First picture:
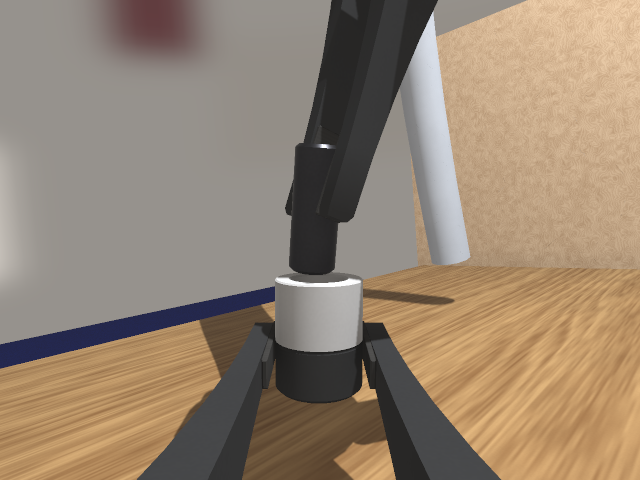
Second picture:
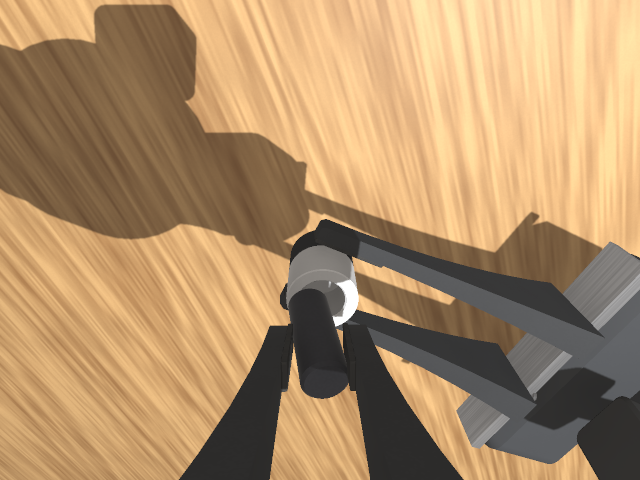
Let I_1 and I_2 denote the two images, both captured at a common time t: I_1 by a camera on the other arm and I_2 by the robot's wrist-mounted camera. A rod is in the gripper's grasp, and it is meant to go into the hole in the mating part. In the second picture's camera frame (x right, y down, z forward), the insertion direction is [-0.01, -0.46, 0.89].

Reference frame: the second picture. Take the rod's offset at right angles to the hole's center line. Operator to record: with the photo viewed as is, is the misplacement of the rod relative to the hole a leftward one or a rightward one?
Leftward

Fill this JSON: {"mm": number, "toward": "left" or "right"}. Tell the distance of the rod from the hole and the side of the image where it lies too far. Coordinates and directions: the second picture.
{"mm": 5.1, "toward": "left"}

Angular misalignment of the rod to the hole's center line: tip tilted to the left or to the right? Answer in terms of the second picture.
left

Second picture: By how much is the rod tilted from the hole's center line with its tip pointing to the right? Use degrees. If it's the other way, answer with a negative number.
-8

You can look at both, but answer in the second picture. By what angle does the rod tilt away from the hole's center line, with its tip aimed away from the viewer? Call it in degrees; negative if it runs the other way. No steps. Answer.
0
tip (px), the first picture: (311, 269)
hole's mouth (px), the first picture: (318, 277)
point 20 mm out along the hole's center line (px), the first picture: (318, 208)
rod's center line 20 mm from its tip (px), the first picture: (316, 202)
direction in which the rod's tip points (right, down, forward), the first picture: [-0.07, 0.98, 0.20]
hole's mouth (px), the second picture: (322, 300)
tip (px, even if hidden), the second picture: (307, 303)
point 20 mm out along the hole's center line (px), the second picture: (323, 339)
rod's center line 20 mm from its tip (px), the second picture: (316, 342)
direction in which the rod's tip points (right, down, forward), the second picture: [-0.16, -0.45, 0.88]
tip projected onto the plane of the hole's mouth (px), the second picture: (307, 300)
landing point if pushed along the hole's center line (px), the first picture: (311, 275)
